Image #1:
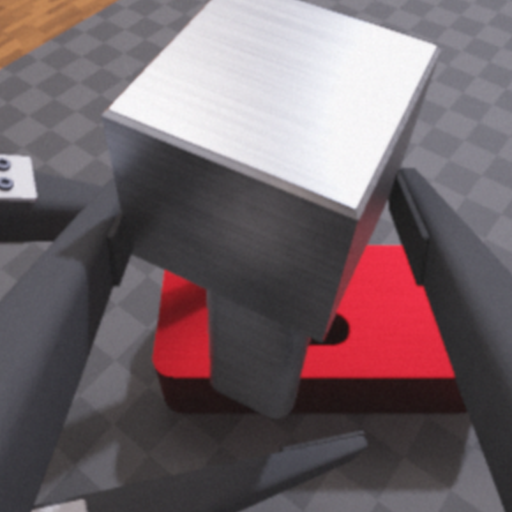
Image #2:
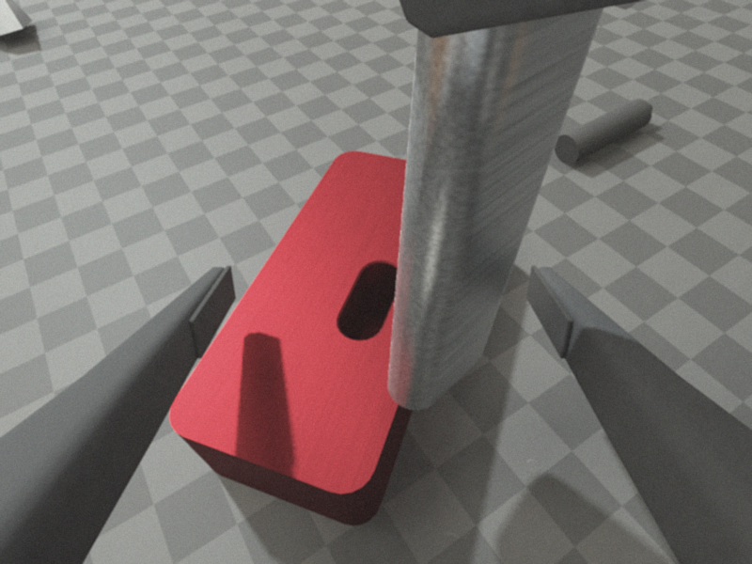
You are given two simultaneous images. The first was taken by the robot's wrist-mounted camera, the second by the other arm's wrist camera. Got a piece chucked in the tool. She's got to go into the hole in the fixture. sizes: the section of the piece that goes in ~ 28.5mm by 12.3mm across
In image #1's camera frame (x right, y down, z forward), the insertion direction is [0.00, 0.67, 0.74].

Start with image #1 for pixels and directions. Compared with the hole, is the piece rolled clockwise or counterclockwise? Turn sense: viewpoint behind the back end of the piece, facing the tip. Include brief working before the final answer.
Across its tip, its midline runs from (212, 367) to (292, 406)
Matched to the hole, that would run from (206, 385) to (296, 387)
So it's rolled about 26° clockwise
=> clockwise

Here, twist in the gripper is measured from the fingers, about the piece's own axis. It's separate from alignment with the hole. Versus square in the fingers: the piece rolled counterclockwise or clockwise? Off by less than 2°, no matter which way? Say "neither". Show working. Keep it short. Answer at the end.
Across its tip, its midline runs from (212, 367) to (292, 406)
Square in the fingers, that would run from (206, 385) to (296, 387)
So it's rolled about 26° clockwise
=> clockwise

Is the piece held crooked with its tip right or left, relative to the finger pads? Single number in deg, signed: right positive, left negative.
-3

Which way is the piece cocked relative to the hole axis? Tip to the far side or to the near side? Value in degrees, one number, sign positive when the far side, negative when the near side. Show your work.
If it were straight, the piece would be seen about 25° from end-on
It's seen about 21° from end-on
Its back end leans 25 - 21 = 4° to the near side, so its tip points to the far side
=> +4

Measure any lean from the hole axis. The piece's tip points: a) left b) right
a

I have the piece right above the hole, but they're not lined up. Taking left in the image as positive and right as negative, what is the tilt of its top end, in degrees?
-4°

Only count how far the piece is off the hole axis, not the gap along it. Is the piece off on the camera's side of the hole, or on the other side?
the camera's side

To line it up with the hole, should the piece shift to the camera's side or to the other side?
the other side

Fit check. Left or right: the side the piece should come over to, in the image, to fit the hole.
Right

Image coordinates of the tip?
(251, 386)

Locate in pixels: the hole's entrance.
(308, 328)

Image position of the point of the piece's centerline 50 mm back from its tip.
(259, 311)

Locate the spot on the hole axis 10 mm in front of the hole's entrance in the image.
(309, 313)

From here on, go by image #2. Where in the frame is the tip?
(436, 364)

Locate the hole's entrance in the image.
(370, 297)

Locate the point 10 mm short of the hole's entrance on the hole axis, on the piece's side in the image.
(368, 275)

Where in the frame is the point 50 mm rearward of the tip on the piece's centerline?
(473, 203)

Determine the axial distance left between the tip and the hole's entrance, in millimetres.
7.1 mm

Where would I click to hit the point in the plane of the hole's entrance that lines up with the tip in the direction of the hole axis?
(435, 378)

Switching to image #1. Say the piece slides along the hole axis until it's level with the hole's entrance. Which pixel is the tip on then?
(252, 396)

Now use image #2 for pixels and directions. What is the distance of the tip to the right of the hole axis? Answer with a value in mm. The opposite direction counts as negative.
+16.9

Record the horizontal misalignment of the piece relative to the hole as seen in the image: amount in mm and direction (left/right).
16.9 mm right
